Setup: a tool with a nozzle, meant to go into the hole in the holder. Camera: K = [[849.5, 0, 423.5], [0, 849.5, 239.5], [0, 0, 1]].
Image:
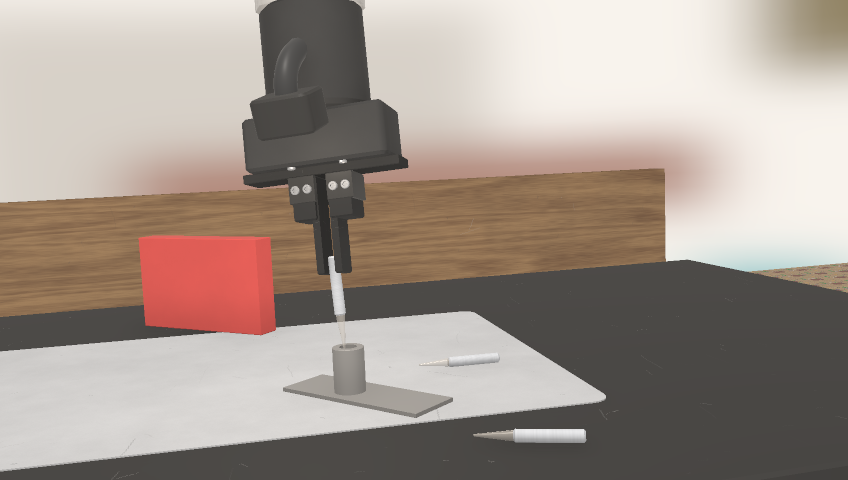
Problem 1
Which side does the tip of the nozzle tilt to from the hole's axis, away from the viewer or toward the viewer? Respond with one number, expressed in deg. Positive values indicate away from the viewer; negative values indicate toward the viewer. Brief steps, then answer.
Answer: If it were straight, the nozzle would be seen about 77° from end-on
It's seen about 82° from end-on
Its upper end leans 82 - 77 = 5° away from the viewer, so its tip points toward the viewer
So: -5
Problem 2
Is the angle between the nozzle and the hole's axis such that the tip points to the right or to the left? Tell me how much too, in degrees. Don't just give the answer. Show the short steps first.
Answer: Tip at [344, 348]
50 mm back along its center line: [334, 270]
If it were straight, that would be at [340, 270]
The difference has a component of 5.5 px to the left
At about 1.59 px/mm, that's 5.5 / 1.59 = 3.5 mm
Its upper end leans asin(3.5 / 50) = 4° that way, so its tip points to the right
So: 4° right
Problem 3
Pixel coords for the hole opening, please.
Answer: [347, 346]
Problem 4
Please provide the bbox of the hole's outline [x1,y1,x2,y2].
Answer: [339, 344, 356, 348]
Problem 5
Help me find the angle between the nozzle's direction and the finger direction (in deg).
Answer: 5
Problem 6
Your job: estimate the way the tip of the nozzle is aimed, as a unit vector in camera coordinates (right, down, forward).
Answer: [0.12, 0.99, 0.02]
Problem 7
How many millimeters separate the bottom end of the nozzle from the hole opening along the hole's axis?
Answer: 0.7 mm
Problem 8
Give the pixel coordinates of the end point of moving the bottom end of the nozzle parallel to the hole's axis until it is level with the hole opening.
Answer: [344, 349]
